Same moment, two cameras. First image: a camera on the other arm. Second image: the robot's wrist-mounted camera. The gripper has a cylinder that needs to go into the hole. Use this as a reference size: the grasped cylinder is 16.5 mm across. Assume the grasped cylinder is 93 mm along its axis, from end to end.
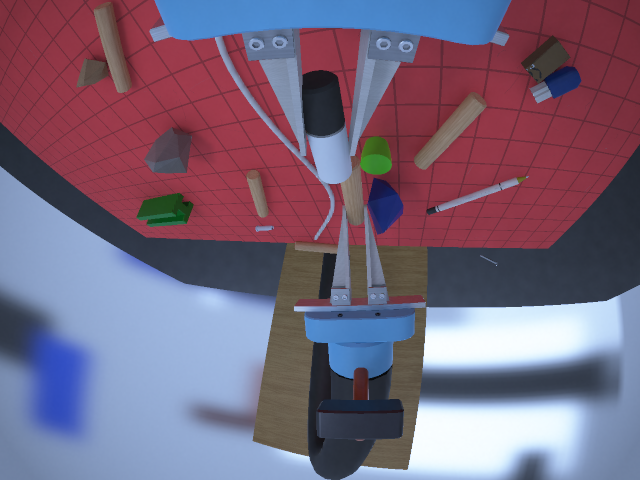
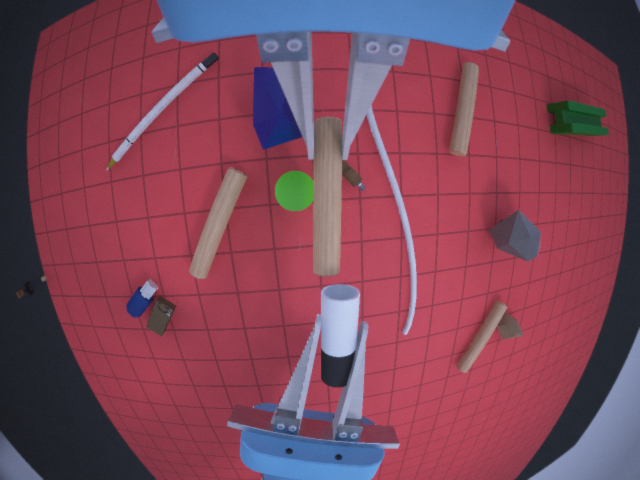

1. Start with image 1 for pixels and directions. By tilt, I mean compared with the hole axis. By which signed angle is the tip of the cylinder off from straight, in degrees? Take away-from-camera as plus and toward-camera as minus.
-6°
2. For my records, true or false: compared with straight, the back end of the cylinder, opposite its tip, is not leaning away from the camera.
False
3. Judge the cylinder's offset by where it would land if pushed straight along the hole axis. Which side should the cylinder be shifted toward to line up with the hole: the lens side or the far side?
the lens side
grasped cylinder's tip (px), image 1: (347, 161)
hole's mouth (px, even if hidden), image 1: (335, 170)
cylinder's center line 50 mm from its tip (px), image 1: (353, 196)
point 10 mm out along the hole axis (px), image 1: (337, 180)
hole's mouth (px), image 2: (340, 292)
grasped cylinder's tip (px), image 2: (326, 273)
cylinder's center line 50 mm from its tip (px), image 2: (327, 190)
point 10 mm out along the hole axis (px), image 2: (341, 276)
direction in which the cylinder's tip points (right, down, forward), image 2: [-0.01, 0.99, 0.15]
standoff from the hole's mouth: 6.2 mm
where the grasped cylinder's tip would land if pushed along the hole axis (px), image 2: (326, 282)
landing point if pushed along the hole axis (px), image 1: (346, 154)
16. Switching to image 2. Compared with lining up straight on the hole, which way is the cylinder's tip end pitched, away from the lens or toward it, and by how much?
Toward the lens, 6°
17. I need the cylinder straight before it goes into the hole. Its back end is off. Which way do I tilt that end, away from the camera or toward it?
Toward the camera.
